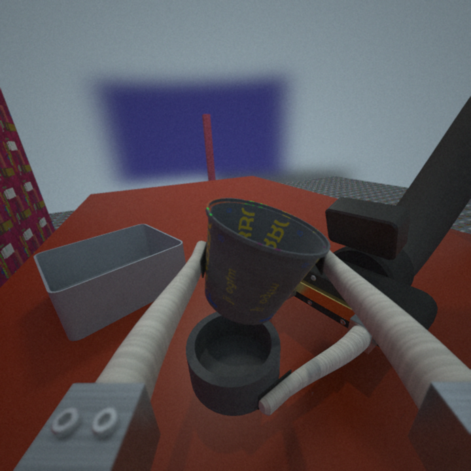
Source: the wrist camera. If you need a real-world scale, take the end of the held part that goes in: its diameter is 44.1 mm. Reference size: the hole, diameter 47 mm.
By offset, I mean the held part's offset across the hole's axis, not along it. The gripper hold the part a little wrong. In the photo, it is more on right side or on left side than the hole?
Right side

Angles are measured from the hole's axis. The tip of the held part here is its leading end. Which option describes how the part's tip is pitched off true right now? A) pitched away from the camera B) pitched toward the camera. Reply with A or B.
A

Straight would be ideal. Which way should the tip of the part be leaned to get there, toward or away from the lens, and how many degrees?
Toward the lens, 2°

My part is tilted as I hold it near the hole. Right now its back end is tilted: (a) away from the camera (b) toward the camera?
b

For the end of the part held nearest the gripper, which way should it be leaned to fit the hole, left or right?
left

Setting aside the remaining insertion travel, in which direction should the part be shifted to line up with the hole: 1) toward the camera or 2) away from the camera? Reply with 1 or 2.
1

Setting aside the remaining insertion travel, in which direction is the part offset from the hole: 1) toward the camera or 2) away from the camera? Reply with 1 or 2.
2

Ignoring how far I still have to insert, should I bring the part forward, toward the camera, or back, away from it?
I should bring it forward.
